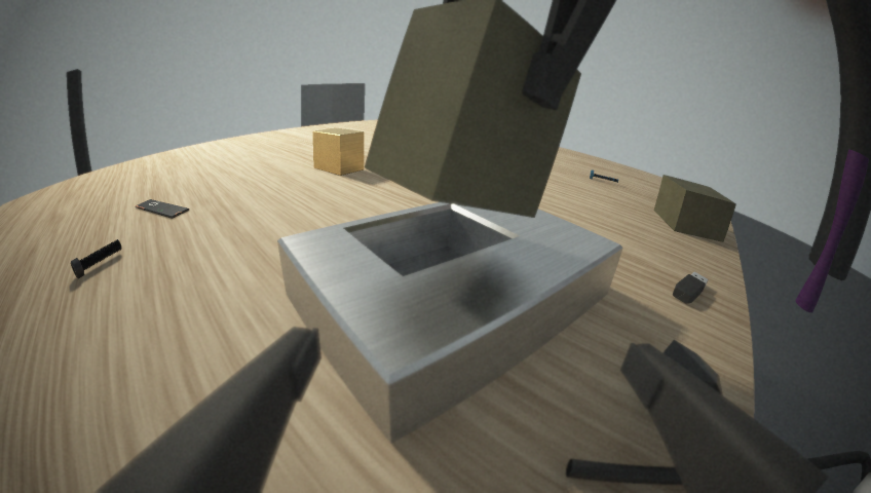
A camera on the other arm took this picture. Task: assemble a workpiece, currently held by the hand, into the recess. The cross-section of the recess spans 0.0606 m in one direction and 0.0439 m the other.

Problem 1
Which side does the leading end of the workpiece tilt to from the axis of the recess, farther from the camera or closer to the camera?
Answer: closer
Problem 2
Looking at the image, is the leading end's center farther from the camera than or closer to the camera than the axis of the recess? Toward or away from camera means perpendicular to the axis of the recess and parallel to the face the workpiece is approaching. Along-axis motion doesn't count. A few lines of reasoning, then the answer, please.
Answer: Leading end at (453,193), recess at (432,231)
Gap along the axis ≈ 22.7 mm
Pushed straight in, it lands at (448,246)
Its miss has a component of 13.0 px closer to the camera
Scale that way ≈ 1.01 px/mm
Offset = 13.0 / 1.01 = 12.9 mm
Answer: closer
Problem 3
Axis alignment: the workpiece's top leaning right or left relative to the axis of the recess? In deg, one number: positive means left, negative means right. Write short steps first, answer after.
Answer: Leading end at (453,193)
50 mm back along its center line: (492,70)
If it were straight, that would be at (465,60)
The difference has a component of 30.1 px right
At about 2.75 px/mm, that's 30.1 / 2.75 = 10.9 mm
Its top leans asin(10.9 / 50) = 13° that way, so its leading end points left
Answer: -13
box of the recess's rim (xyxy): [348, 205, 514, 272]
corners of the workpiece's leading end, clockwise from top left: (363,168), (466,188), (534,218), (431,201)
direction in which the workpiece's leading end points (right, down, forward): [-0.29, 0.92, 0.28]
